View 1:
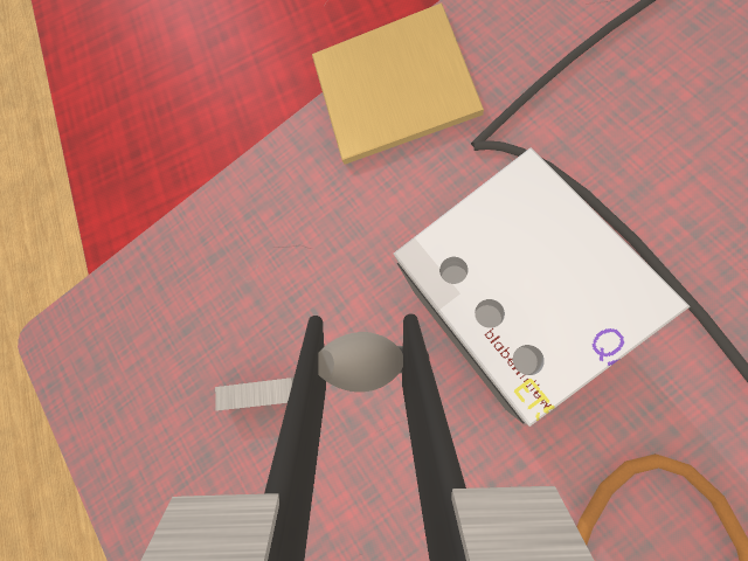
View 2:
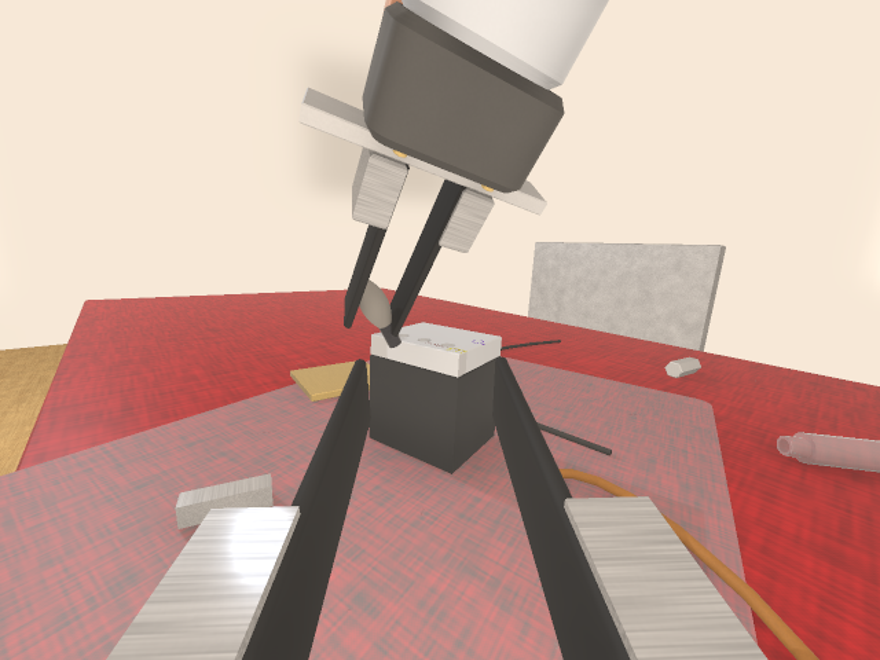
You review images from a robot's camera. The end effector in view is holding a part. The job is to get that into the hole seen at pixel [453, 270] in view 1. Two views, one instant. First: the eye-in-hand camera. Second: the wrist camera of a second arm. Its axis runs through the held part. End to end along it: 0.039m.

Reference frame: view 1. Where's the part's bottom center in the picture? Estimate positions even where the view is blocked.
(419, 358)

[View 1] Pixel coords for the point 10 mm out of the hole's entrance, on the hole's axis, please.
(453, 262)

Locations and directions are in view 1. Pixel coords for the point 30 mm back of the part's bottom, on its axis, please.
(351, 362)

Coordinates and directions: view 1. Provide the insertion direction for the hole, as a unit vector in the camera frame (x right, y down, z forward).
[0.19, 0.21, 0.96]

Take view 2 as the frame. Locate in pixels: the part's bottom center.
(395, 344)

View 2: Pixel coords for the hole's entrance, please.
(402, 335)

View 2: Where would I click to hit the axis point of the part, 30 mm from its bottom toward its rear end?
(370, 297)

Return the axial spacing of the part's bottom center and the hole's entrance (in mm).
1.9 mm

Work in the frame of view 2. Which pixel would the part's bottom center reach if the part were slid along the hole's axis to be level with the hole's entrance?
(395, 347)

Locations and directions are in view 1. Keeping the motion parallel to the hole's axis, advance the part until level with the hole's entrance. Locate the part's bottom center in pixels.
(419, 358)

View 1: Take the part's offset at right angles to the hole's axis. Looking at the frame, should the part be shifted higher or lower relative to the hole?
Higher

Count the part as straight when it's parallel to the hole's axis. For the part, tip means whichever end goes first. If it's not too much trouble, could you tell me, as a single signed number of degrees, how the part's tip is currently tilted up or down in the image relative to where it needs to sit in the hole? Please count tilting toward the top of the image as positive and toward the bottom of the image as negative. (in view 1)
+3°

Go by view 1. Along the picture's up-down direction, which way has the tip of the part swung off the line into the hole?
Upward

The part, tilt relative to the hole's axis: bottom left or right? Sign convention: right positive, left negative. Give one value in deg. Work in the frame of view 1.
28

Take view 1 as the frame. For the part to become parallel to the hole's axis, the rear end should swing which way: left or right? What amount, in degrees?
right, 28°
